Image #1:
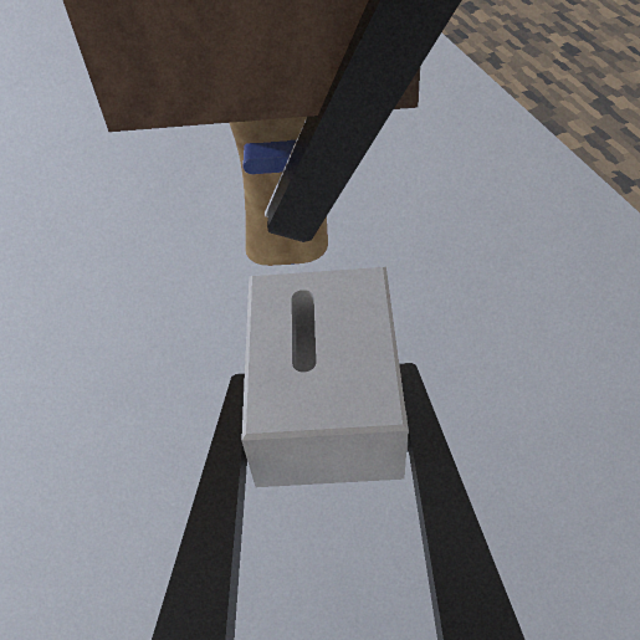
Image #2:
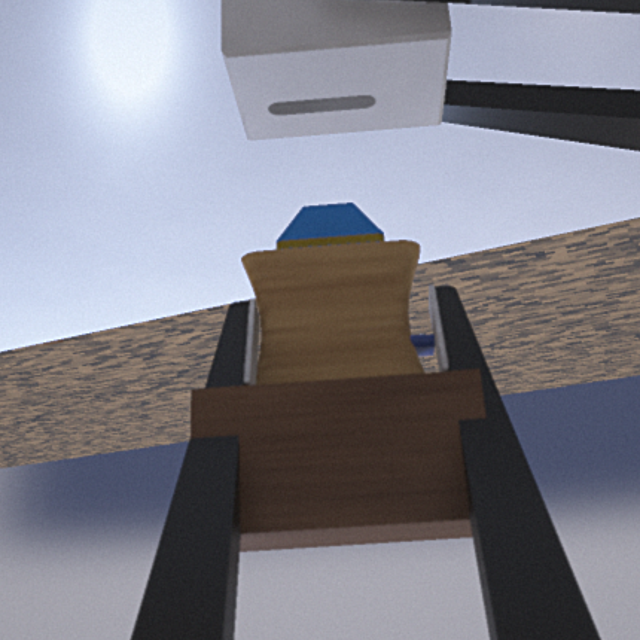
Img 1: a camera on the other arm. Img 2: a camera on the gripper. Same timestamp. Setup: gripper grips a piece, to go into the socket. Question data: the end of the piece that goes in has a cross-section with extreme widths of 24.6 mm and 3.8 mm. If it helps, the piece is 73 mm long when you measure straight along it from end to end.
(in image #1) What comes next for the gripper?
It's lined up and straight, so slide it straight in.
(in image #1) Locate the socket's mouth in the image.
(303, 329)
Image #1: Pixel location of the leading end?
(292, 244)
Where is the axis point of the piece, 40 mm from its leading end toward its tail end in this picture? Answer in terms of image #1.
(270, 64)
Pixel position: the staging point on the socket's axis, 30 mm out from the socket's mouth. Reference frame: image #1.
(291, 236)
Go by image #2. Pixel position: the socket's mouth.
(321, 105)
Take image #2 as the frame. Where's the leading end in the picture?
(328, 206)
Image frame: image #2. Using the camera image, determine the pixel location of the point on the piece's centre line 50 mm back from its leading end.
(341, 420)
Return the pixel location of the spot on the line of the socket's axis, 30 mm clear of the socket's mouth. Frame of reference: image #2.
(328, 215)
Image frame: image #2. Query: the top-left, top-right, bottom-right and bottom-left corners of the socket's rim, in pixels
(267, 103), (374, 94), (375, 107), (270, 116)
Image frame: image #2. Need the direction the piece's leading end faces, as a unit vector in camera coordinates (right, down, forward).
[-0.06, -0.92, 0.38]
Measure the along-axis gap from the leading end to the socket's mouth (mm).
27.6 mm
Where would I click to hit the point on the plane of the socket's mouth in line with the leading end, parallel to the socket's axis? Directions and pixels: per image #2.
(321, 105)
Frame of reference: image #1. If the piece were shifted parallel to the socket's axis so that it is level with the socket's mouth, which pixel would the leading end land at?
(303, 329)
